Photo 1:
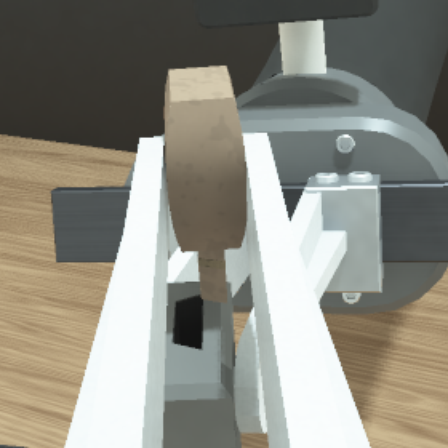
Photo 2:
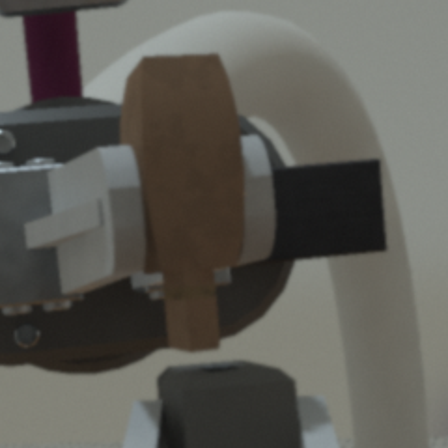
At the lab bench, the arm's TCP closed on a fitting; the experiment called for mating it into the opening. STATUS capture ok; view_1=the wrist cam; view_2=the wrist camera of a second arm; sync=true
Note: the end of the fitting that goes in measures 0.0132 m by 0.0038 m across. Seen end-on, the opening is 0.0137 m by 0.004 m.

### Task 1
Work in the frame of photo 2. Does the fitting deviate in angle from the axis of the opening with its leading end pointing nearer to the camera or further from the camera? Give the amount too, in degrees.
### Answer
1.1° further
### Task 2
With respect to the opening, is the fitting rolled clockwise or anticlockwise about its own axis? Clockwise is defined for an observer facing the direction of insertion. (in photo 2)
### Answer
Anticlockwise
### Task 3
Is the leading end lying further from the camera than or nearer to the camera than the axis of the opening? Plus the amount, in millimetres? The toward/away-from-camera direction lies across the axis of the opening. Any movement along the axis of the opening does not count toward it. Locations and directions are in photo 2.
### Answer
6 mm nearer
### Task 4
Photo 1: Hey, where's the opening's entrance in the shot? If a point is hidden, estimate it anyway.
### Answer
(188, 320)
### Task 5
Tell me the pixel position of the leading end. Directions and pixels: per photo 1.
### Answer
(212, 281)
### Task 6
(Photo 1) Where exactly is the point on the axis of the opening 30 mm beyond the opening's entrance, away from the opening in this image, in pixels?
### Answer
(172, 136)
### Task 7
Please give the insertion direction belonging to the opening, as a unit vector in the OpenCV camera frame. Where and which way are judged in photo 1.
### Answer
[0.07, 0.90, 0.43]
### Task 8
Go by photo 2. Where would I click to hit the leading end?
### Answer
(195, 349)
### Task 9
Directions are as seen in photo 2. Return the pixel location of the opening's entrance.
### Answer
(219, 367)
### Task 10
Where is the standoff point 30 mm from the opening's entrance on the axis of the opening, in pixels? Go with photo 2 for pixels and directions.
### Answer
(199, 118)
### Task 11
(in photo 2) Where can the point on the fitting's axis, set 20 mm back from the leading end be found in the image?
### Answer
(180, 174)
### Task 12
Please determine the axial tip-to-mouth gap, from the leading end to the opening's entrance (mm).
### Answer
3
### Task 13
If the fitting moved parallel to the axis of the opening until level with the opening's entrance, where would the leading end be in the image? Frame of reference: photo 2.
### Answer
(197, 372)
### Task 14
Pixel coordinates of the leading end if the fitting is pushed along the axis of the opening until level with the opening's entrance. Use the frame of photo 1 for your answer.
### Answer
(213, 296)
